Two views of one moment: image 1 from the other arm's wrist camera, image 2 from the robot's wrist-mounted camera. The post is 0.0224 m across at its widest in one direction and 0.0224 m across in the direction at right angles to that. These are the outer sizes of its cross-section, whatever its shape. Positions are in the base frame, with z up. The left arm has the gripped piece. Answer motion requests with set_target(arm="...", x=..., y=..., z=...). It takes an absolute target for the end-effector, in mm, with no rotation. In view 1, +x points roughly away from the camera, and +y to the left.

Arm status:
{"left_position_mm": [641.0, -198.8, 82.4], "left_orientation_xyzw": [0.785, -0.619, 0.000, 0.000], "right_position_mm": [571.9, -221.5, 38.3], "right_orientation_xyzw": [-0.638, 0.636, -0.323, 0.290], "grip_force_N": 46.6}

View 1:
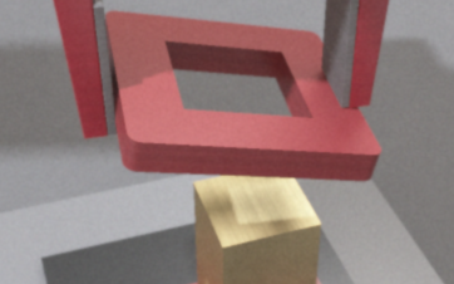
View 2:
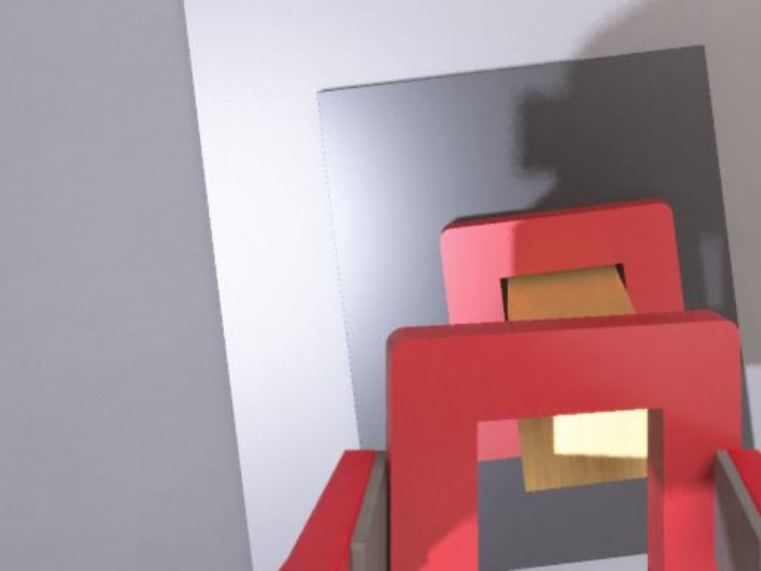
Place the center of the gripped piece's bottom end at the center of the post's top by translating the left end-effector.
set_target(arm="left", x=643.2, y=-204.2, z=54.7)

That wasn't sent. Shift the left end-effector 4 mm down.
set_target(arm="left", x=641.0, y=-198.8, z=78.4)
